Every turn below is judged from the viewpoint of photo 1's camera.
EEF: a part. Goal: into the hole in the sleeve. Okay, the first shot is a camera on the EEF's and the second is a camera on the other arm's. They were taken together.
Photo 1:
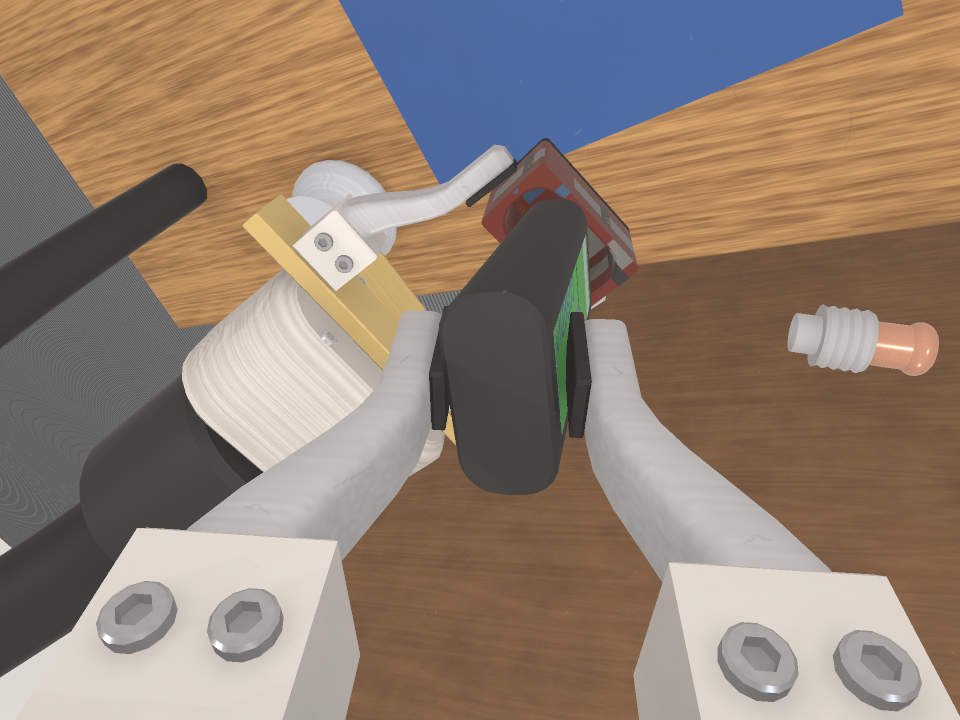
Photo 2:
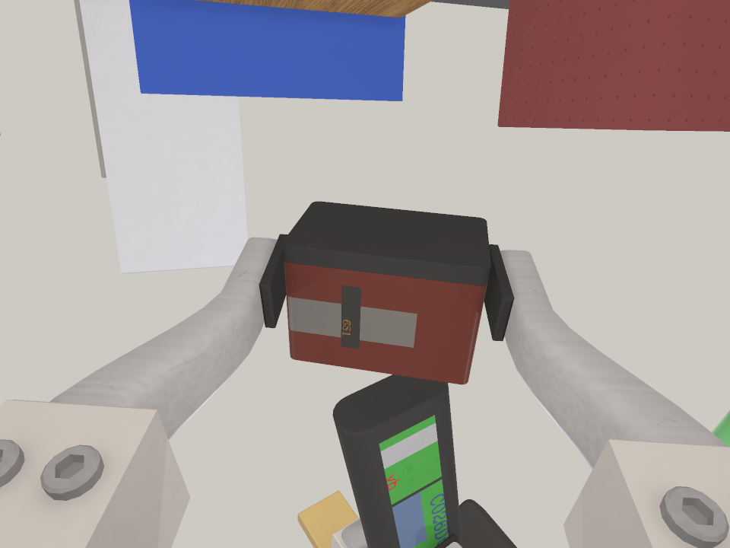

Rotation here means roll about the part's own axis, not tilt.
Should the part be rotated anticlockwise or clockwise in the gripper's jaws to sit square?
clockwise
